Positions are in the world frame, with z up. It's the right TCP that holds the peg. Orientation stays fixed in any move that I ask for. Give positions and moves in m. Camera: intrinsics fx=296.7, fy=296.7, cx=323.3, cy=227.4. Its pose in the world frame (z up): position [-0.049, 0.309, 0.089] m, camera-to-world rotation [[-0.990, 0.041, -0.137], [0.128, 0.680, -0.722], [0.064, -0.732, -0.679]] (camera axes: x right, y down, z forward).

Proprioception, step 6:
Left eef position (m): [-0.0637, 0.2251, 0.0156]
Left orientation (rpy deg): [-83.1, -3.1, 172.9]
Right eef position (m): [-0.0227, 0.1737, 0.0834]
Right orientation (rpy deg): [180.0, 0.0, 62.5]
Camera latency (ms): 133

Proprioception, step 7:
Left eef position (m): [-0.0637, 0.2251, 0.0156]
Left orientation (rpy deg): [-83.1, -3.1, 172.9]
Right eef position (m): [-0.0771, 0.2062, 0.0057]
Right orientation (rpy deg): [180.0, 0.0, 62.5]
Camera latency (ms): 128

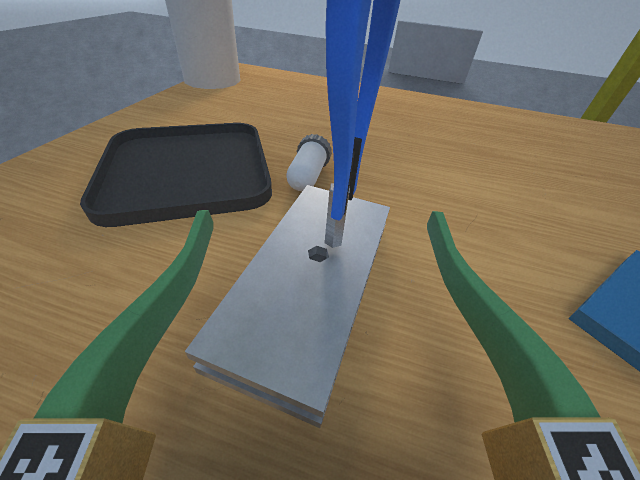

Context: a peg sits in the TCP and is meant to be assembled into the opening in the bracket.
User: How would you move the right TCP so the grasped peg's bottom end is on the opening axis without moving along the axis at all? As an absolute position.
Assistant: [-0.0691, 0.2104, 0.0057]
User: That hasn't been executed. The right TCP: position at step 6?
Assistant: [-0.0227, 0.1737, 0.0834]
